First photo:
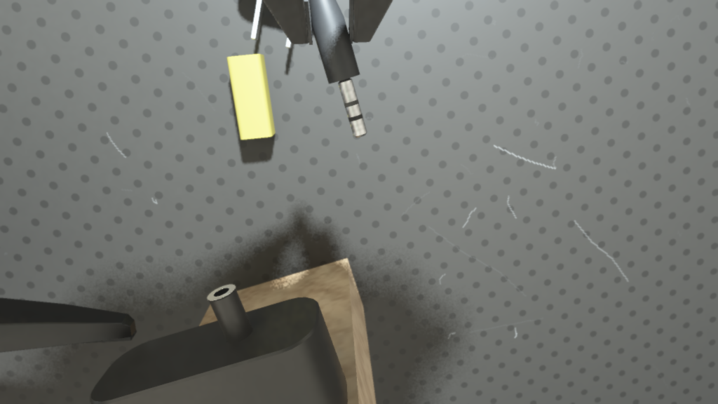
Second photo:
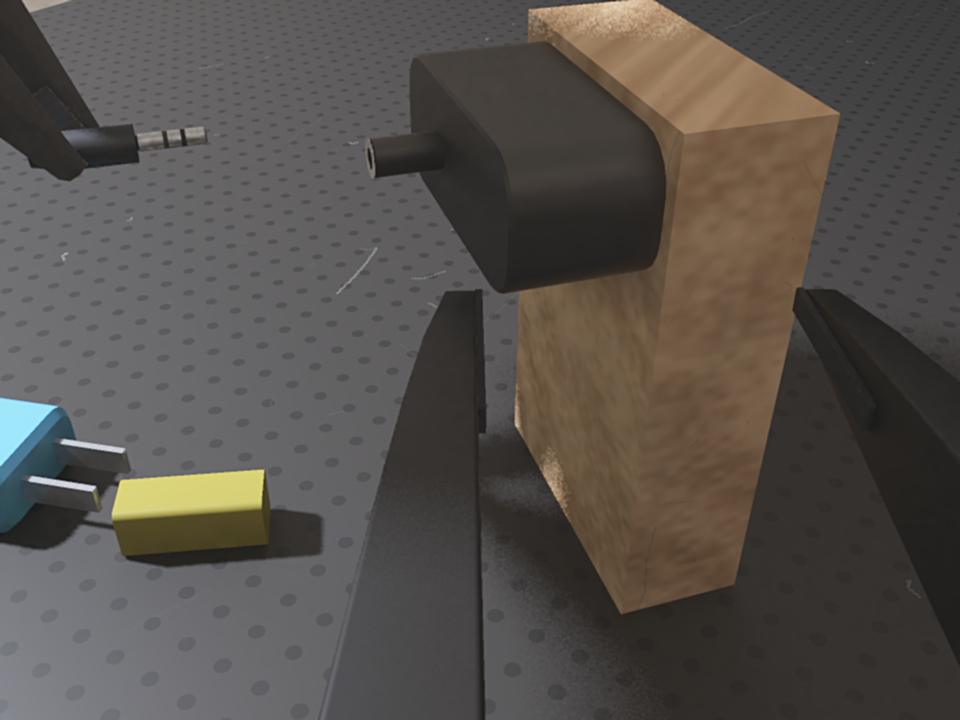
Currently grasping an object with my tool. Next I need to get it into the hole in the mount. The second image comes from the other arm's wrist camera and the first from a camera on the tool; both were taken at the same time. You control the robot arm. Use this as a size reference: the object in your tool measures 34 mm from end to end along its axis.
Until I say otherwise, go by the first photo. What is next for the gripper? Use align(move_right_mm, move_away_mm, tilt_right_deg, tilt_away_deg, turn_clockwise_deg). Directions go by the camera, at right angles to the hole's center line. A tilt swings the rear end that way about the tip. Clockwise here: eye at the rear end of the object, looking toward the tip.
align(-44.3, -1.8, 0, 0, 0)
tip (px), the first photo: x=360, y=136
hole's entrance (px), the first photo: x=221, y=292
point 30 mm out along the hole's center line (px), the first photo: x=171, y=176
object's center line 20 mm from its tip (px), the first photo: x=336, y=53
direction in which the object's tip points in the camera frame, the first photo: [0.28, 0.92, 0.28]
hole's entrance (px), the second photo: x=370, y=158
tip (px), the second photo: x=207, y=135
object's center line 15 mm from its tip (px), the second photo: x=130, y=143
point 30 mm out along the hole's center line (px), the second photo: x=190, y=181
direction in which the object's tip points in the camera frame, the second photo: [0.95, -0.17, 0.25]
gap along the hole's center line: 2.5 cm
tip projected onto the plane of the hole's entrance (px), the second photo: x=327, y=121
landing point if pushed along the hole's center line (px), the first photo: x=387, y=227
